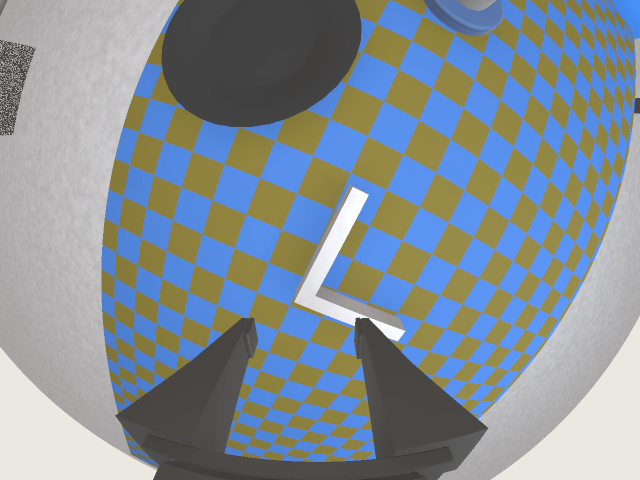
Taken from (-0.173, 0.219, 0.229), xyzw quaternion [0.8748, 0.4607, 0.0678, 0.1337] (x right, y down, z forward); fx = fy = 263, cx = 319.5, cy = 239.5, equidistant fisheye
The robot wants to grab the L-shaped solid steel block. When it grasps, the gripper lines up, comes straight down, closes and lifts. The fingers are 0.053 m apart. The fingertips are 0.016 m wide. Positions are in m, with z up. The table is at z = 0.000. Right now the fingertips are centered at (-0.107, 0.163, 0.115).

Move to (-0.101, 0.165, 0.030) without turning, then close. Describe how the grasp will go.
The fingers miss it, and close on air.

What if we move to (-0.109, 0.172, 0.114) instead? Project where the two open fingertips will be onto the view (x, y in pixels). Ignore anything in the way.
(267, 319) and (367, 318)

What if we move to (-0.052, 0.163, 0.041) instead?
(316, 321) and (377, 319)

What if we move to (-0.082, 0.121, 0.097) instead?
(242, 362) and (317, 365)

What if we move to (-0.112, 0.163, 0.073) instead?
(265, 287) and (343, 287)

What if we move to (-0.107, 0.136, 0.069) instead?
(243, 307) and (315, 308)

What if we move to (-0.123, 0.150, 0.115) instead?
(220, 319) and (317, 321)

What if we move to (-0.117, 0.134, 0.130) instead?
(201, 353) and (298, 360)

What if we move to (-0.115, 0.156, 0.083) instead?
(252, 296) and (333, 297)
